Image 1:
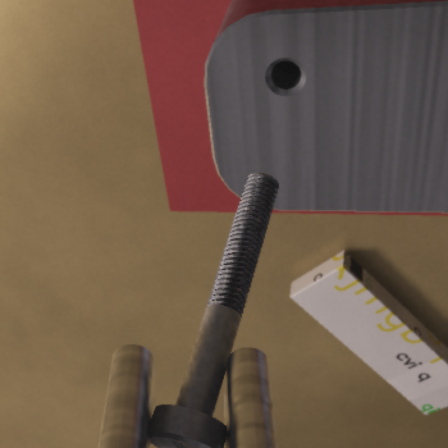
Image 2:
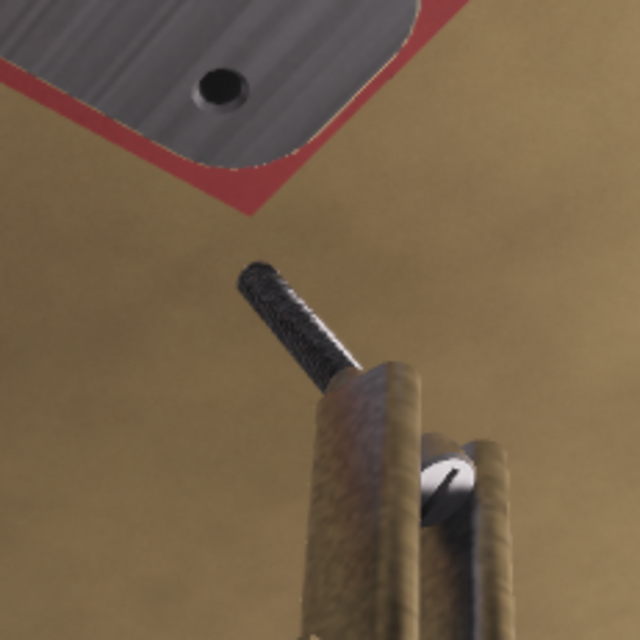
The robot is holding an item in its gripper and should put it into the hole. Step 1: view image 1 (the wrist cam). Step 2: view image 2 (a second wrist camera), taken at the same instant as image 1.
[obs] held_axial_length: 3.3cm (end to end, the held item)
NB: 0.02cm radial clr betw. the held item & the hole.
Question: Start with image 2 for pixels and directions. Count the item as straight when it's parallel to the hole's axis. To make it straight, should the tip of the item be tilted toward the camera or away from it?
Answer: The tip should be tilted 7.1° toward the camera.
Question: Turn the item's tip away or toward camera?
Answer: toward
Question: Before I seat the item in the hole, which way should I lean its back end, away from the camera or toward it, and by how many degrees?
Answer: Away from the camera, by 7.1 degrees.
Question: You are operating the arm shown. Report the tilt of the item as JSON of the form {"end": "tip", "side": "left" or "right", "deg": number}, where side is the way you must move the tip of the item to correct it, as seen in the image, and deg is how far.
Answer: {"end": "tip", "side": "right", "deg": 19.5}
